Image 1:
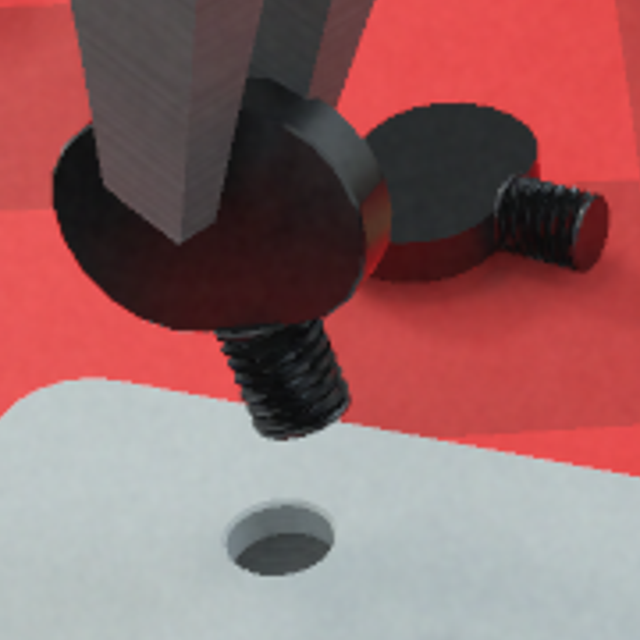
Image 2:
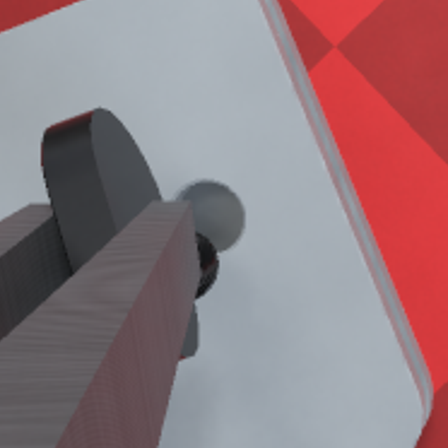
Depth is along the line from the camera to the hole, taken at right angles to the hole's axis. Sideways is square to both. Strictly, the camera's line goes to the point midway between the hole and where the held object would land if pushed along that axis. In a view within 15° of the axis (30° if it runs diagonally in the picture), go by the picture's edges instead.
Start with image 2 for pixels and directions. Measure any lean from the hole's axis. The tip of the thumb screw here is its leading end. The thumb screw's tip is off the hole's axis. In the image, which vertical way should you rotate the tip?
Up

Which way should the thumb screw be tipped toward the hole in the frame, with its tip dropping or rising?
rising

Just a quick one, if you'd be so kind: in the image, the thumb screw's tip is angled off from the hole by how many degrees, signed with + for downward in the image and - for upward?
+16°

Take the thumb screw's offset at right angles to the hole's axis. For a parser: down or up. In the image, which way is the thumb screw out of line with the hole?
down

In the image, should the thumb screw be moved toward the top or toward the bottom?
Top
